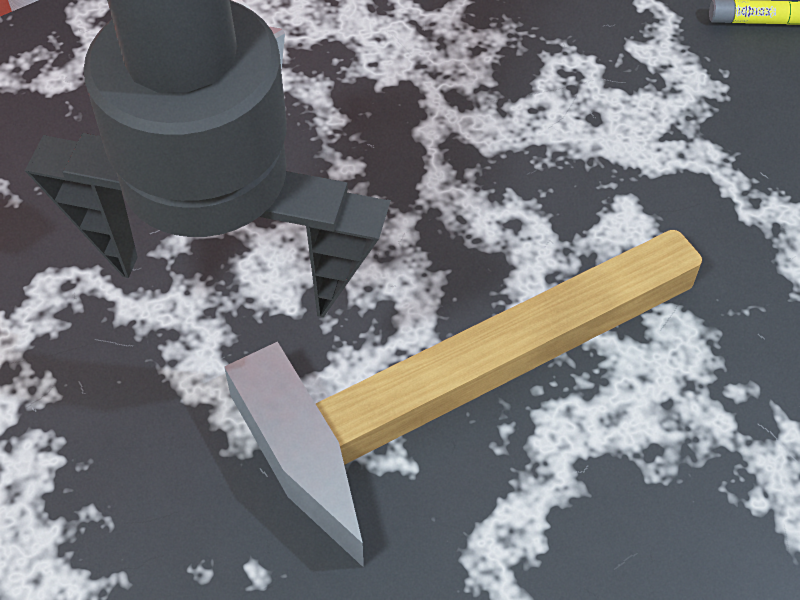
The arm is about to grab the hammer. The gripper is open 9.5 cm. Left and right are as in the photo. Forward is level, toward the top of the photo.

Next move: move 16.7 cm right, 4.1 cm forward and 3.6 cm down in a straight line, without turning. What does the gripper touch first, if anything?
Nothing
